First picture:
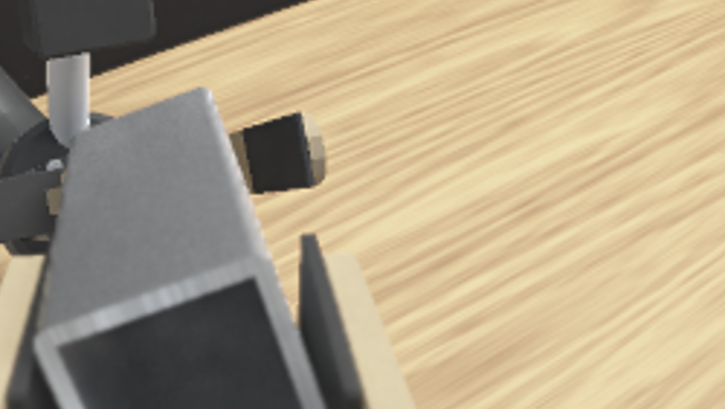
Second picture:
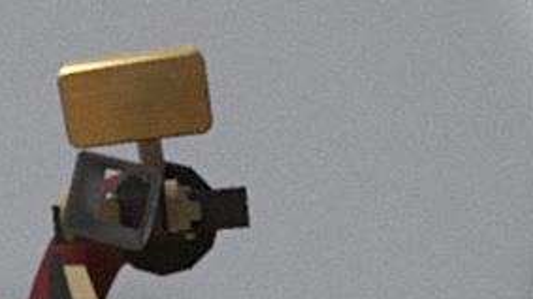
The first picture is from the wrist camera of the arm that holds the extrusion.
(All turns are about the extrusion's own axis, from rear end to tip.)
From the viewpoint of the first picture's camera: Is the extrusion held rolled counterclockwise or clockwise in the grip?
Counterclockwise
